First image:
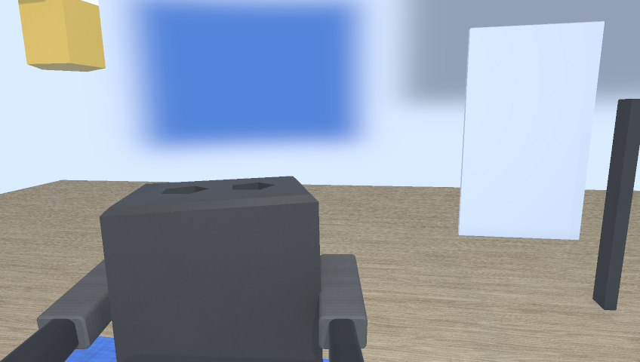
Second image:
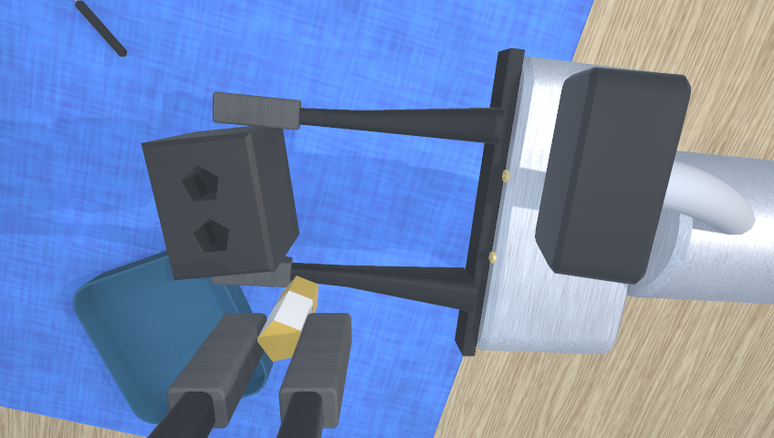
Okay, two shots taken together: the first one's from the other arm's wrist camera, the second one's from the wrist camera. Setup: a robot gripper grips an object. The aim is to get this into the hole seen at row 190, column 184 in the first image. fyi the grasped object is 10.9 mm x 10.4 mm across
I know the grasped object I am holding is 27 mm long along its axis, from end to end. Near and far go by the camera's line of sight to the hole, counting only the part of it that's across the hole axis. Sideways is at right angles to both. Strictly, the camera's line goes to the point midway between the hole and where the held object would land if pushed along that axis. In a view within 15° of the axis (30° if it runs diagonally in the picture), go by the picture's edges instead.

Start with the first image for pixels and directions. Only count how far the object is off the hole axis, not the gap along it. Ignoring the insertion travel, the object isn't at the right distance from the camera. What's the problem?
It's too close to the camera.
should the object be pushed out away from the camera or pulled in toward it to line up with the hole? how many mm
pushed out away from the camera, 31 mm
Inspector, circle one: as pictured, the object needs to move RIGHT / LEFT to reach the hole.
Right
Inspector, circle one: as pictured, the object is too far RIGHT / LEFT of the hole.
Left
